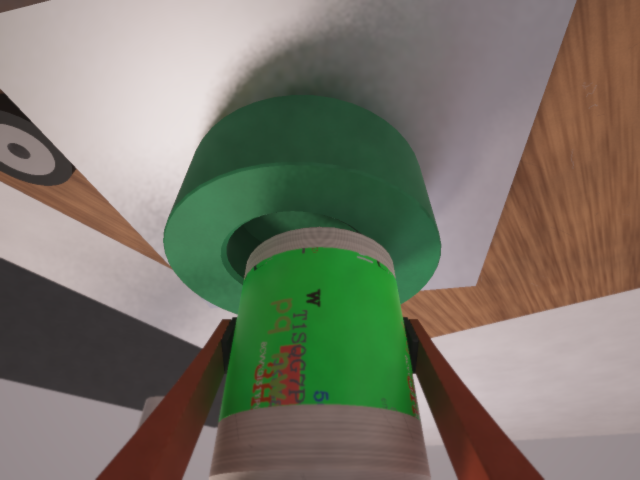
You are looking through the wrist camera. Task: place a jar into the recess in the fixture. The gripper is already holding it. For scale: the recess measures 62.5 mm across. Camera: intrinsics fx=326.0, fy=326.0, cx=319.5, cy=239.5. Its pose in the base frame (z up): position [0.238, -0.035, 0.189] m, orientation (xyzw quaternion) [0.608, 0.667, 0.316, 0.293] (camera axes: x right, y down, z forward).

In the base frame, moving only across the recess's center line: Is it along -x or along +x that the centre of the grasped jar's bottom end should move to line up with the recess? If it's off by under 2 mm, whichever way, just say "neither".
+x

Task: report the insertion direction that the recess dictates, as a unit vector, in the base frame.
[0.00, 0.00, -1.00]

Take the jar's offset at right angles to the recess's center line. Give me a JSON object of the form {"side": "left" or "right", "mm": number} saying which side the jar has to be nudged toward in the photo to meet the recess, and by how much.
{"side": "left", "mm": 9}

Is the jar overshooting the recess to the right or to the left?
right

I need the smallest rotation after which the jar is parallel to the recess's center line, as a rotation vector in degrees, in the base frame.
[0, 1, 0]

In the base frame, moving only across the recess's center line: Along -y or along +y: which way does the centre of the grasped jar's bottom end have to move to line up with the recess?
-y

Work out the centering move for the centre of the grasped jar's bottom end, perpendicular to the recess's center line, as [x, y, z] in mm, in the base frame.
[5.8, -9.2, 0.0]

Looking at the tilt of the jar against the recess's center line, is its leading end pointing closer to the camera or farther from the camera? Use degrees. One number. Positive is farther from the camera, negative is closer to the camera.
+1

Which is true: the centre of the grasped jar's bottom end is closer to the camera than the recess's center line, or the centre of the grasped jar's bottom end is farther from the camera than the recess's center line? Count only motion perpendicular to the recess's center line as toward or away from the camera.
closer

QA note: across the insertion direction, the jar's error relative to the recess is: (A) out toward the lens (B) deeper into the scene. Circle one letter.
A

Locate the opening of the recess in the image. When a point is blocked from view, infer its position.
(298, 263)

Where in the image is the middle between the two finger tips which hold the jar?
(320, 332)

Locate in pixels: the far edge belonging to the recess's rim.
(298, 298)

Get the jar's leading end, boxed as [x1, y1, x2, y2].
[252, 226, 387, 304]

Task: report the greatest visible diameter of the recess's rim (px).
144

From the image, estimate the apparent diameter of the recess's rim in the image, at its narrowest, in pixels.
83

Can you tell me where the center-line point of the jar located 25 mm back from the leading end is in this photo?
(319, 328)

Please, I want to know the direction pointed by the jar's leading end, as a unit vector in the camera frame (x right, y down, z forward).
[0.00, -0.77, 0.64]

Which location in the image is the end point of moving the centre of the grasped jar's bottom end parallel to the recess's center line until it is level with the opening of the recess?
(320, 257)

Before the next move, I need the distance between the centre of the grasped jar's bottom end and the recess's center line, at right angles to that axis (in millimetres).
11
